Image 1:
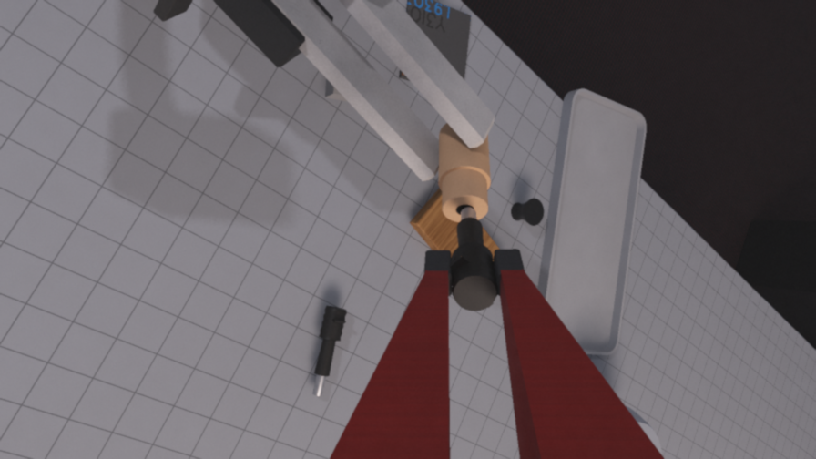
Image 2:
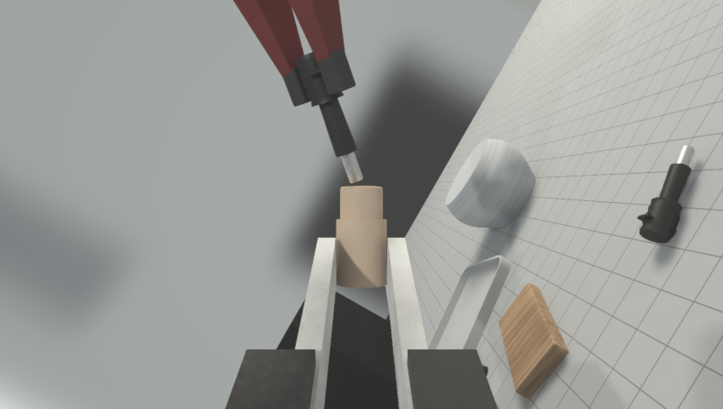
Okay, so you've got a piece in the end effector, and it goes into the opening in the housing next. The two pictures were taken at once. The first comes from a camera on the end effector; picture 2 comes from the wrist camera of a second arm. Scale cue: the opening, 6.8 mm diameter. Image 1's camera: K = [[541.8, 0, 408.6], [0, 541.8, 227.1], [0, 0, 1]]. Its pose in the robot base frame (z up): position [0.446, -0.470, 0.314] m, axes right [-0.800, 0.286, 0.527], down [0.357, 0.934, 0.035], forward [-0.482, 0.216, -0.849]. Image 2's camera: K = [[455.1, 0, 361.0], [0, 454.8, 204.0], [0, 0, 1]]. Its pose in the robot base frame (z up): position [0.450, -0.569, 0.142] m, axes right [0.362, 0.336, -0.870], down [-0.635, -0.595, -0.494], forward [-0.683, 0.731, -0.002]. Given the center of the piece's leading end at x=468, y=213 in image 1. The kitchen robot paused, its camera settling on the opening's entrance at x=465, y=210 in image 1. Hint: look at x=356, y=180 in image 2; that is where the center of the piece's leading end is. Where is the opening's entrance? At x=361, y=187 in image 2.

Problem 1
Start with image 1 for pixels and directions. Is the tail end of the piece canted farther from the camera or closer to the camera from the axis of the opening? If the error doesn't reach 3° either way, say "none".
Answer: closer
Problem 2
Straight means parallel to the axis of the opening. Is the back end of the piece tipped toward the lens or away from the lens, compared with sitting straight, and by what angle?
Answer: Toward the lens, 27°
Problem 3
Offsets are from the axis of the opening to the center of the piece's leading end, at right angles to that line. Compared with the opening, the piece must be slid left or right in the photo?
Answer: Left
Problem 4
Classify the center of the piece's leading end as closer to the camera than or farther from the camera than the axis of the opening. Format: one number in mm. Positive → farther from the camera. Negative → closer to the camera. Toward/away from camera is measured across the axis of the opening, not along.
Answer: -2
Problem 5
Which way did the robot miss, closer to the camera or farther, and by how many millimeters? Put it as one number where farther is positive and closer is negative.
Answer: -2 mm
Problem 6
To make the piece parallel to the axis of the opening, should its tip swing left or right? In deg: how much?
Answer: 1° right
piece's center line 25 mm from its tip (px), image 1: x=471, y=245
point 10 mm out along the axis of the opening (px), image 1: x=465, y=231
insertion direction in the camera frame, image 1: [0.04, -0.82, 0.57]
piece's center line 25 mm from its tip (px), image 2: x=336, y=123
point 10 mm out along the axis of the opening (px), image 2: x=361, y=164
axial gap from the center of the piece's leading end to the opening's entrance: 3 mm
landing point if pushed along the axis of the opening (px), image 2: x=356, y=187
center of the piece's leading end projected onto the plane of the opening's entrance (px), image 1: x=468, y=207
